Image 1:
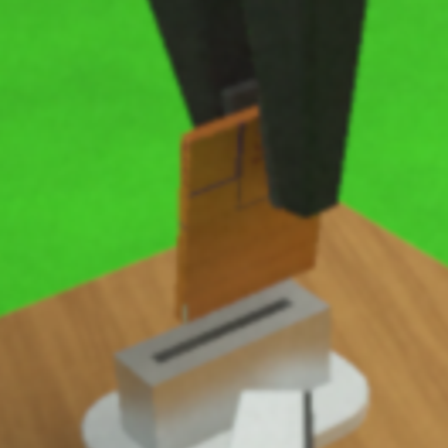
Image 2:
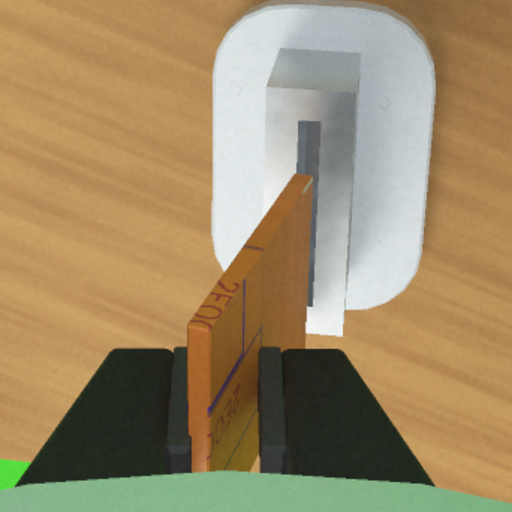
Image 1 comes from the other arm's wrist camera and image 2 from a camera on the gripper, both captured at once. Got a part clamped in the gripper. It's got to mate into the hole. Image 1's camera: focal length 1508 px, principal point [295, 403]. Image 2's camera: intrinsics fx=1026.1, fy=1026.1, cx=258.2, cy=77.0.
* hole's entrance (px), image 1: [224, 329]
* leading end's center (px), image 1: [246, 293]
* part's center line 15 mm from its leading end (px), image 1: [252, 212]
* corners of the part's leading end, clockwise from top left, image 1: [174, 318], [306, 261], [315, 268], [182, 327]
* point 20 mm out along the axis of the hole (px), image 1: [216, 209]
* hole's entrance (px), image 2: [305, 216]
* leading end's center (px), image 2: [300, 268]
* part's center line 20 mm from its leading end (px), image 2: [243, 367]
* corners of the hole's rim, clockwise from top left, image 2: [298, 120], [321, 121], [312, 307], [291, 305]
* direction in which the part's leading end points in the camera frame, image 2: [0.32, -0.32, 0.89]
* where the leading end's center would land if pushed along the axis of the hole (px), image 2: [304, 248]
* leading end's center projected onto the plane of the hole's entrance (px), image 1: [247, 319]
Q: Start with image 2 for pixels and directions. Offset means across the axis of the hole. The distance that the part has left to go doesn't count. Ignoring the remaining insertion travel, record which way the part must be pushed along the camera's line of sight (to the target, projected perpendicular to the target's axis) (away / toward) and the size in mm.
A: Toward, 4.2 mm
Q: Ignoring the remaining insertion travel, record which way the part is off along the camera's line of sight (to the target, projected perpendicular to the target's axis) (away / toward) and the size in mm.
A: Away, 4.2 mm
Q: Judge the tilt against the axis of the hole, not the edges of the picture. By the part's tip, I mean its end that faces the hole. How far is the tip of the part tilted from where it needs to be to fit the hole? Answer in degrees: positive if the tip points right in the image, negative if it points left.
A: +11°
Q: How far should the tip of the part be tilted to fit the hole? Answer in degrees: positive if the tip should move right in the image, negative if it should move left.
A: -11°
